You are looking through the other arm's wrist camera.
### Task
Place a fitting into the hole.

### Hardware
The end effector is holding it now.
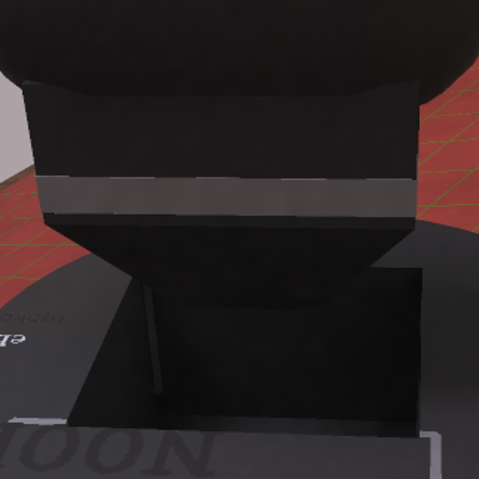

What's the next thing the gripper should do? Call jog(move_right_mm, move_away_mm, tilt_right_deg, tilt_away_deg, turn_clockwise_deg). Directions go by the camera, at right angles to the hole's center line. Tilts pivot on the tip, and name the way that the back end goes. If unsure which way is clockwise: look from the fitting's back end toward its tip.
jog(0.0, 0.0, 0, 0, 0)
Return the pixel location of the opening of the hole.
(260, 339)
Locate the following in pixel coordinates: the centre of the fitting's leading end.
(257, 276)
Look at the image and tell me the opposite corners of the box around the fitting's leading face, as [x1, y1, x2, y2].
[182, 246, 326, 310]
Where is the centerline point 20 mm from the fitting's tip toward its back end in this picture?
(245, 55)
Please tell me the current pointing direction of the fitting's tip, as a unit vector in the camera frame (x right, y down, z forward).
[0.04, 0.82, 0.56]
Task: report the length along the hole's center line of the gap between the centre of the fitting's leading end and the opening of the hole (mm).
6.6 mm
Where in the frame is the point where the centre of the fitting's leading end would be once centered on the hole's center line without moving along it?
(257, 276)
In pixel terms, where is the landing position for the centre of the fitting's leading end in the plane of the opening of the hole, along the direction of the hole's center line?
(260, 339)
